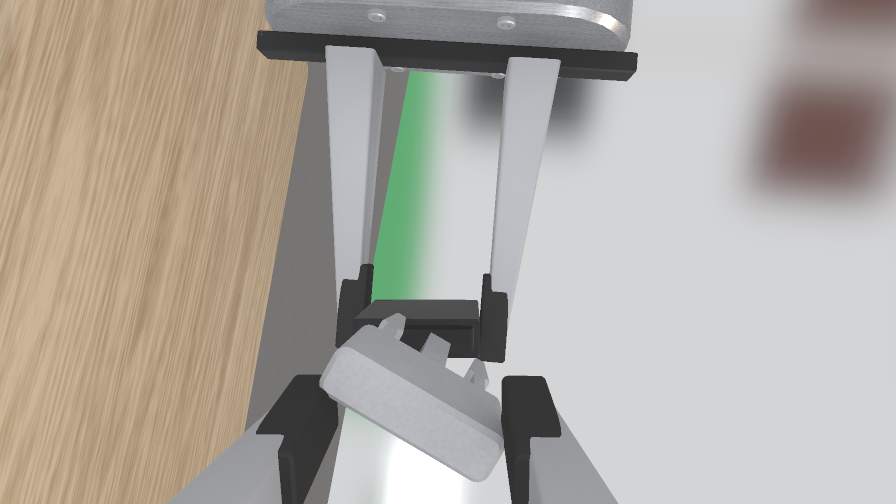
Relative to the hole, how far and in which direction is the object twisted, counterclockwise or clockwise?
It's twisted 30° clockwise.
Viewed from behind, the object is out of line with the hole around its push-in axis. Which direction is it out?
Clockwise
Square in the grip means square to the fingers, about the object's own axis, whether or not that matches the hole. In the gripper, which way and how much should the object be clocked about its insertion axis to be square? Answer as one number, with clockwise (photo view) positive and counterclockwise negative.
-30°
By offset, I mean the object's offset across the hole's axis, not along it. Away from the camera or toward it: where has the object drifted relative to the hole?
Away from it
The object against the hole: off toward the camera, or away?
away
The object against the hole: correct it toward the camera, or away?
toward the camera
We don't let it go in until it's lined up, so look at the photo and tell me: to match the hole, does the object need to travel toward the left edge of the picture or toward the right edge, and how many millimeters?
Toward the left edge, 5.4 mm
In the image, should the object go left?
Yes
